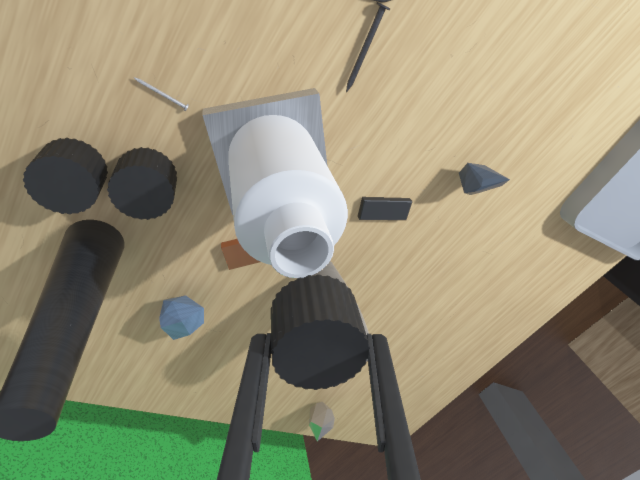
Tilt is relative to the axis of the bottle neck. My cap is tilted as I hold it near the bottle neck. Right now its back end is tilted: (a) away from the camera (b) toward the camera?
b
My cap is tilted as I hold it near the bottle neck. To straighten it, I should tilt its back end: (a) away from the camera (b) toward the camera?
a
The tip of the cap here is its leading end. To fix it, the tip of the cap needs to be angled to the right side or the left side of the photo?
It needs to be angled to the left side.
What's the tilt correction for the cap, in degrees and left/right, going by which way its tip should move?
5° left
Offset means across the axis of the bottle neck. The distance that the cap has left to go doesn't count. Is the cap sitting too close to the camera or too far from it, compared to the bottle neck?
Too far
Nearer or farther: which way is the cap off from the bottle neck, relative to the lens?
Farther
